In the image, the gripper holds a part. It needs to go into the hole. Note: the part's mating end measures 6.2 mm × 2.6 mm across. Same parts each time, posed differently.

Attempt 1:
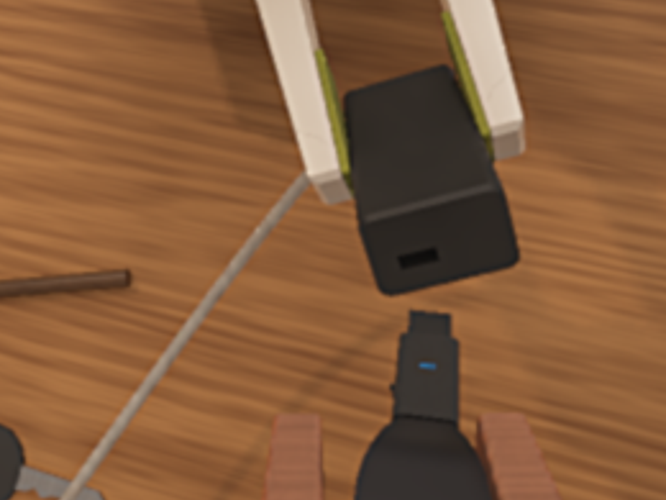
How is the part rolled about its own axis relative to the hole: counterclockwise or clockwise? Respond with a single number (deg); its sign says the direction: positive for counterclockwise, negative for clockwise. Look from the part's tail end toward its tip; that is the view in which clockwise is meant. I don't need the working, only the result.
-16
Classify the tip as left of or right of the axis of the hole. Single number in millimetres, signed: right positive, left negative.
-0.3
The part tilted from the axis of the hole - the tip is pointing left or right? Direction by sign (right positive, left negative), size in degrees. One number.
+10

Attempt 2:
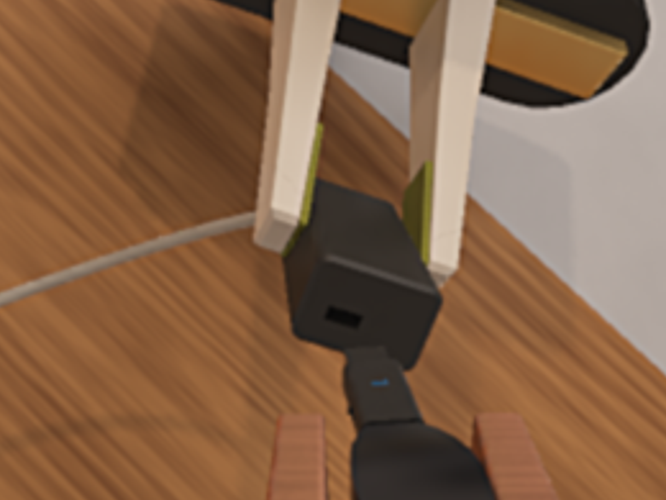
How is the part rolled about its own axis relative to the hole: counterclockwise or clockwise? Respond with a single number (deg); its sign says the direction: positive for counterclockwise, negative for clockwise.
+21
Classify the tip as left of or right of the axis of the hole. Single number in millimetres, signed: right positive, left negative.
+1.6
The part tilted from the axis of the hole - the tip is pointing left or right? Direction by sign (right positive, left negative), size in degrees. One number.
-2

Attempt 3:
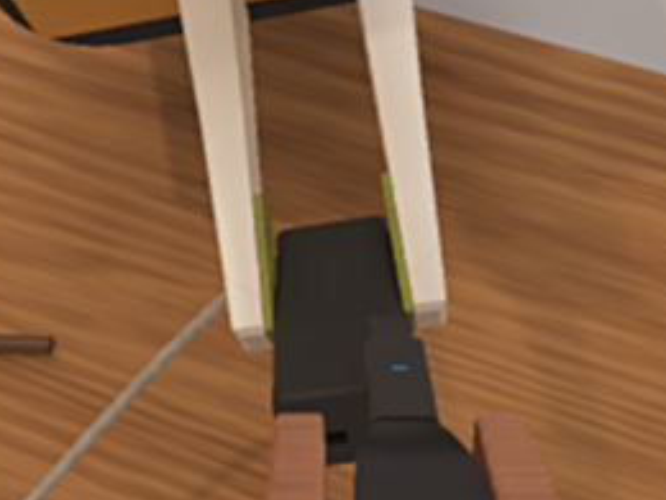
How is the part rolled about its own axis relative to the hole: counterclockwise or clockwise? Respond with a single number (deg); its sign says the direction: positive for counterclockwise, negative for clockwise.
-9
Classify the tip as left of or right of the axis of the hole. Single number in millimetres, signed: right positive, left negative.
+11.1
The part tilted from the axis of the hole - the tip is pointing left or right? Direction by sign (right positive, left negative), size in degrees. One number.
0

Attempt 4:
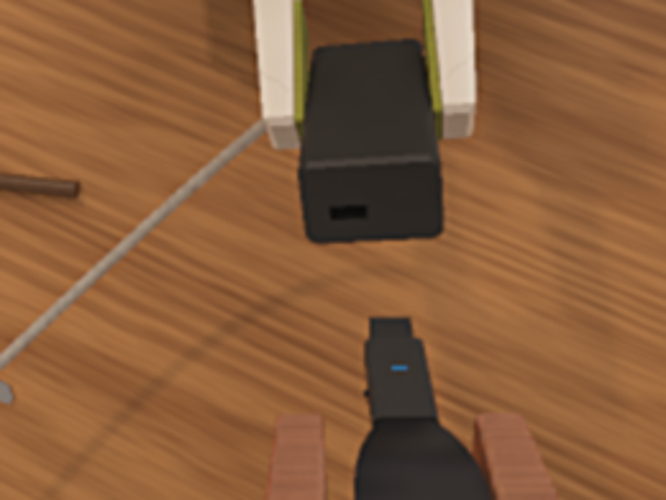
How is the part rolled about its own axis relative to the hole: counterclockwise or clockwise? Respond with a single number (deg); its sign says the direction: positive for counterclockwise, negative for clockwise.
-6
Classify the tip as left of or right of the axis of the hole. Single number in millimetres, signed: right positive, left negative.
+6.1
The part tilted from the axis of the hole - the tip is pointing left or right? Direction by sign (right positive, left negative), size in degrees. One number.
-4

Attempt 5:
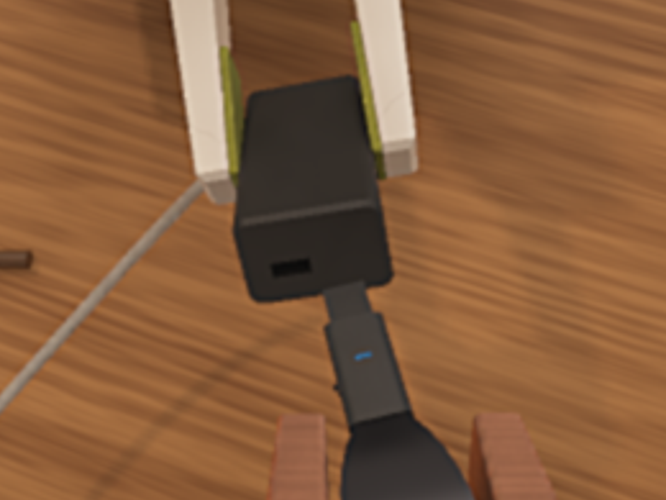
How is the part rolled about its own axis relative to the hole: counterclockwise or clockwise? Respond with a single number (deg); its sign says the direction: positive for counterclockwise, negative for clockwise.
0
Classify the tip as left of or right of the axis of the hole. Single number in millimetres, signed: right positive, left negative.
+7.7
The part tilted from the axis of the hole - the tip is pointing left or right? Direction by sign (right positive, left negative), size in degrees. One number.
-10

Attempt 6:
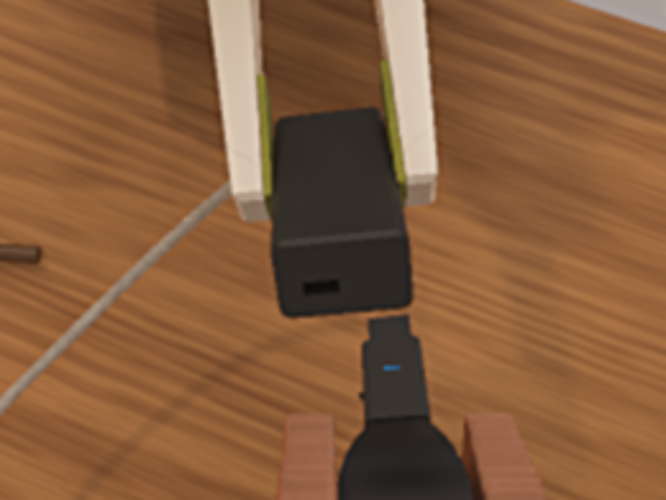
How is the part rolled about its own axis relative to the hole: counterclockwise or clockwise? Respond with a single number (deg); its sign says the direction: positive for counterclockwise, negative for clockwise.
+3
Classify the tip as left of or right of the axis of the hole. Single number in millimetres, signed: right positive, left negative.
+10.2
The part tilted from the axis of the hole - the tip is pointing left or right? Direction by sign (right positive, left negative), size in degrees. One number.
+2

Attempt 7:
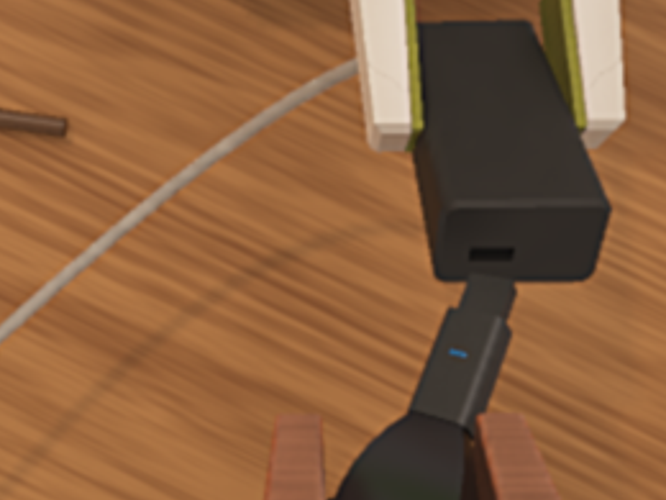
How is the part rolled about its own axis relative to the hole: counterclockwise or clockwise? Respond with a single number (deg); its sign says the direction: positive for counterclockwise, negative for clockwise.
+22
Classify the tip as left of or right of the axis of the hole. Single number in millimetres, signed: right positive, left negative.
-0.5
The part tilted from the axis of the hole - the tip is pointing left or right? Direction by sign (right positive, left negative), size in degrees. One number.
+30

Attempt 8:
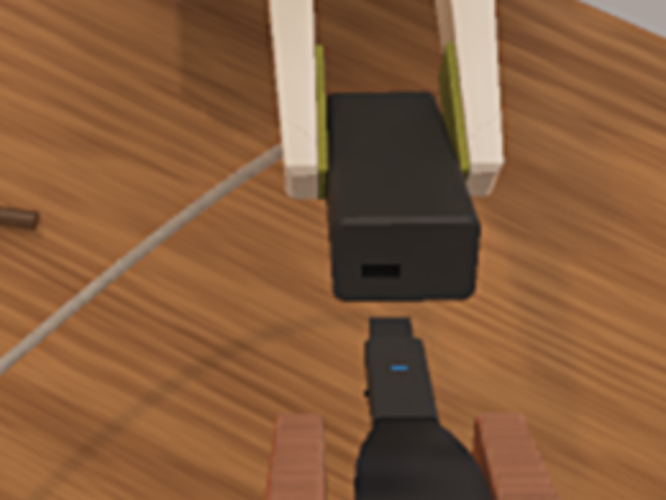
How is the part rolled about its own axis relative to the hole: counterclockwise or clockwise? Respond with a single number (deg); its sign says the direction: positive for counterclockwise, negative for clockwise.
0
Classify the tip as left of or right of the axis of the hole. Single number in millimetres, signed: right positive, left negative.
0.0
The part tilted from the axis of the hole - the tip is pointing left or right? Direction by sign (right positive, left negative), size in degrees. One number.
0
